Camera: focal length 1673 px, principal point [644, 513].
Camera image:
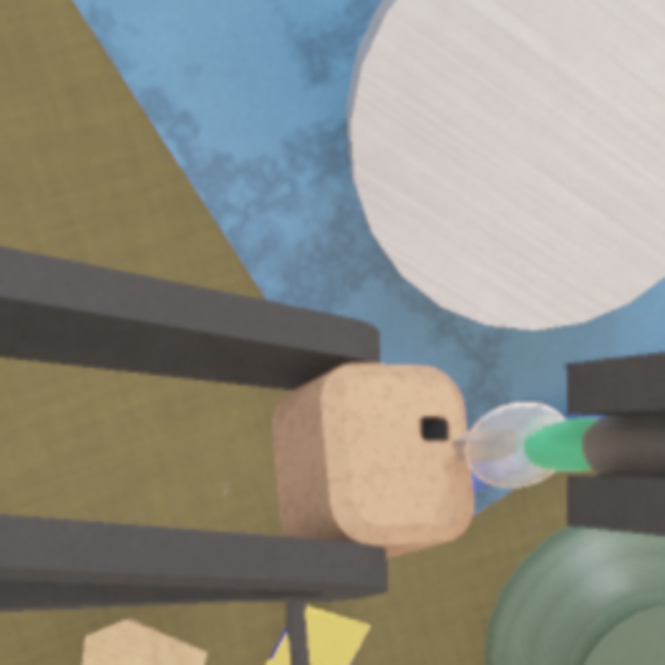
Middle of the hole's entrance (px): [434, 429]
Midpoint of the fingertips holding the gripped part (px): [611, 444]
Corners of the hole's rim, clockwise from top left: [418, 415], [448, 416], [450, 442], [420, 442]
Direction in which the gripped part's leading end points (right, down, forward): [-0.54, -0.03, 0.84]
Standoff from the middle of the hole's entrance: 3.3 mm
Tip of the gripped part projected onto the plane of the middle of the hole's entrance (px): [452, 450]
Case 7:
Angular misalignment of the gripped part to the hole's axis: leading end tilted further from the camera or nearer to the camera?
Further
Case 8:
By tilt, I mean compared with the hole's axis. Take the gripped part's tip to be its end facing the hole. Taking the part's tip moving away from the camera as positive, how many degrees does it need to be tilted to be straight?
-7.9°
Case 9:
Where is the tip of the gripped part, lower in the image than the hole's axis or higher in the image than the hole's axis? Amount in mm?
Lower, 3.2 mm
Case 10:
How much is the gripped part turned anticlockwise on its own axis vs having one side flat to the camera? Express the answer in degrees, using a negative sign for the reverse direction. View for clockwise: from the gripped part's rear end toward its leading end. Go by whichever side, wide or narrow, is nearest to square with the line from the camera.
29.1
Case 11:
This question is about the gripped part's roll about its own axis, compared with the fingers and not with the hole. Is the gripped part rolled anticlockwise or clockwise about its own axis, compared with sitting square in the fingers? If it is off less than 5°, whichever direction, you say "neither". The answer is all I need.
Anticlockwise
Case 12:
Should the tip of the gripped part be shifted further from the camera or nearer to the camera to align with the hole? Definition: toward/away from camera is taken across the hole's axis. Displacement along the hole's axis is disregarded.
Nearer
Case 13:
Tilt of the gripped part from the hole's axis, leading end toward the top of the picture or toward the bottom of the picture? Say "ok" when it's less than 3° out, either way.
Up
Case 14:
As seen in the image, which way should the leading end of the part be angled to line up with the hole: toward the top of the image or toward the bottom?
bottom
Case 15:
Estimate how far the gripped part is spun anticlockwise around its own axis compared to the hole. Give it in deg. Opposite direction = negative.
29.1
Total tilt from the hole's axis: 11.8°
